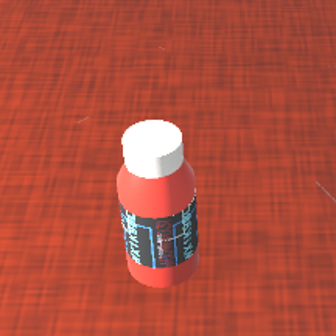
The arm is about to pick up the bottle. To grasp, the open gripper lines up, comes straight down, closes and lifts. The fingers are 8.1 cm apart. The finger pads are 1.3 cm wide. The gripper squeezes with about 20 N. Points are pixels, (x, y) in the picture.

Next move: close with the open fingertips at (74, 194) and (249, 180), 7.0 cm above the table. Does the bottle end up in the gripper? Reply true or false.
false
